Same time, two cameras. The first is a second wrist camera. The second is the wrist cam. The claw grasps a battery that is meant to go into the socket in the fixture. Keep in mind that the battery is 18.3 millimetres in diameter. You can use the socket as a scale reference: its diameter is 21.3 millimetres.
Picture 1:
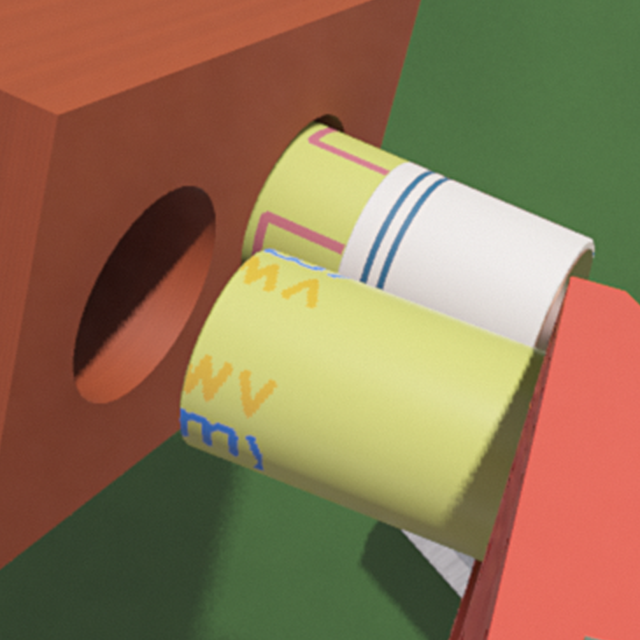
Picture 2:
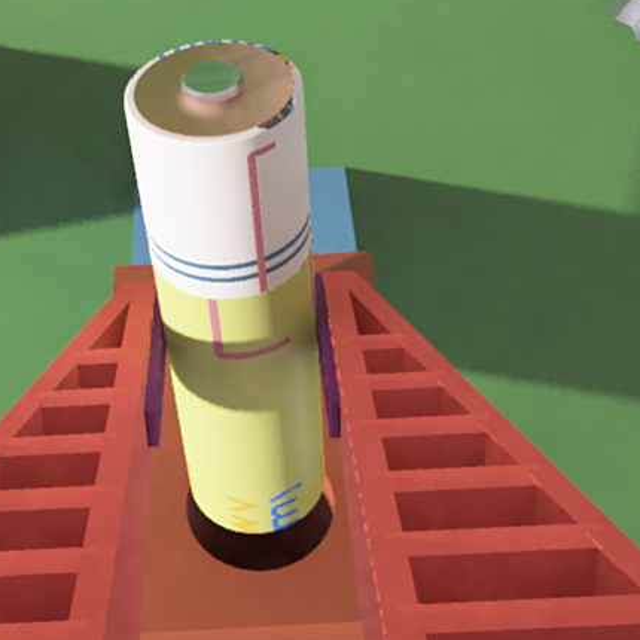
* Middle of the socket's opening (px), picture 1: (148, 294)
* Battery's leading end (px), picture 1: (230, 345)
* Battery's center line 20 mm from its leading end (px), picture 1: (440, 426)
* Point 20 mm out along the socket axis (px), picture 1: (344, 384)
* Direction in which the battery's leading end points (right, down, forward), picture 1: [-0.93, -0.34, 0.12]
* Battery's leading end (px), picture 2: (258, 476)
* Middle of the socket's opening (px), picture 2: (259, 503)
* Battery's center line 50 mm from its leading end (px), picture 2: (225, 198)
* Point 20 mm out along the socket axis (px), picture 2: (254, 420)
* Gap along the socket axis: 9.7 mm
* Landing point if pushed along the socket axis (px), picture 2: (260, 515)
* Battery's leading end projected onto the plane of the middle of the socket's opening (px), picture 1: (136, 302)
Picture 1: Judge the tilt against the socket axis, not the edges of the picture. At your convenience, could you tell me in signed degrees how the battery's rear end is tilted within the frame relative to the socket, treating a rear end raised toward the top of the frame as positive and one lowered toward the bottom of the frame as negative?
+3°
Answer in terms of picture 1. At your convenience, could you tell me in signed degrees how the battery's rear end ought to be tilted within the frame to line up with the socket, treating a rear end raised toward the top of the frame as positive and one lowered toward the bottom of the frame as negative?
-3°
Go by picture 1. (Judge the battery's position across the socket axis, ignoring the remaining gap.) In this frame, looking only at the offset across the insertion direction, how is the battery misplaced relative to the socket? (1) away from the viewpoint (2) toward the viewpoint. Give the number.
2
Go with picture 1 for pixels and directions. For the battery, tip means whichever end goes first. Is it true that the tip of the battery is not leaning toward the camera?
No
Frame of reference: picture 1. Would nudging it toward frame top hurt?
No
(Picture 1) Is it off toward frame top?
No
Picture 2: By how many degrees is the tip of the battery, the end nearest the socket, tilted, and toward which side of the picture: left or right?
2° to the right
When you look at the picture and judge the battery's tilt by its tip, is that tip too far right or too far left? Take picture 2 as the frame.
The tip is too far right.
